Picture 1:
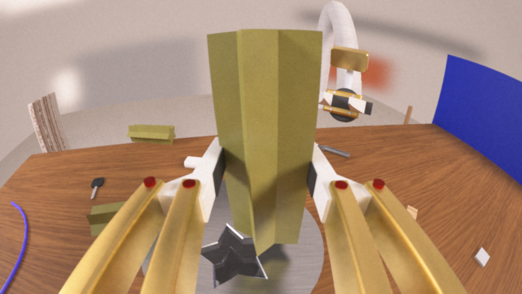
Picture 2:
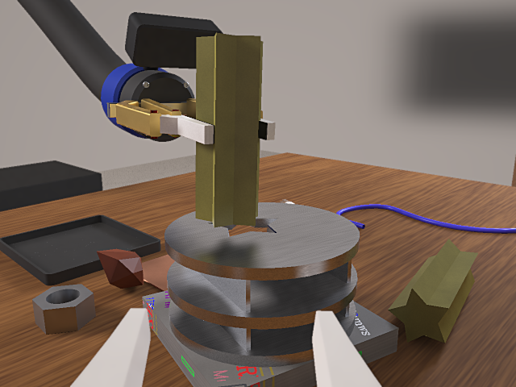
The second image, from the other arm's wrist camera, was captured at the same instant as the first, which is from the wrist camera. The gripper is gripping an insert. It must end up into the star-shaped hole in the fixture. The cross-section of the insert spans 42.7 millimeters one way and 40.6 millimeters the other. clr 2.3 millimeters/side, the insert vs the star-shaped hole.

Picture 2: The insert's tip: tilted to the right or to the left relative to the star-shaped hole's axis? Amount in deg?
2° left
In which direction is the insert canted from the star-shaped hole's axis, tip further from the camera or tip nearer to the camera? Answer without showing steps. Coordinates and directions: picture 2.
nearer
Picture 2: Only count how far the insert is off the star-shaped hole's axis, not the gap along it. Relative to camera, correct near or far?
Far
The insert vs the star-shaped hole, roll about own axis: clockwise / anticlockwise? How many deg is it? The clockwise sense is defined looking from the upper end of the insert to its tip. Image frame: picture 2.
2° anticlockwise
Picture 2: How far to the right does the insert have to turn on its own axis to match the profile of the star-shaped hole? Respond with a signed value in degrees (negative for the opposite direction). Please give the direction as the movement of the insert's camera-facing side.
-2
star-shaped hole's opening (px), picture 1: (233, 254)
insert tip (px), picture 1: (268, 228)
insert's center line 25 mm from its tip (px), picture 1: (267, 204)
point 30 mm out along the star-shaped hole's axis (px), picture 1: (230, 227)
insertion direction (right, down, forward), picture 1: [-0.04, 0.88, 0.48]
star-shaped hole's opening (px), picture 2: (246, 224)
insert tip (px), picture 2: (229, 219)
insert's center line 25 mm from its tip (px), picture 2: (229, 182)
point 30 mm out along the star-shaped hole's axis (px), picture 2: (245, 183)
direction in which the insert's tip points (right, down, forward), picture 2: [-0.03, 0.98, 0.19]
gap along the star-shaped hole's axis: 11.3 mm
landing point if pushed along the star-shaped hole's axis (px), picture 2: (229, 236)
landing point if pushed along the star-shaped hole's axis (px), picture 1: (267, 238)
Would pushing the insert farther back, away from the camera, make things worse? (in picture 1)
Yes
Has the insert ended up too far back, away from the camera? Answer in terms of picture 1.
Yes
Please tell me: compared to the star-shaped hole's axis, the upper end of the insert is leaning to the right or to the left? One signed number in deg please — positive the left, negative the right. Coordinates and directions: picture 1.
4
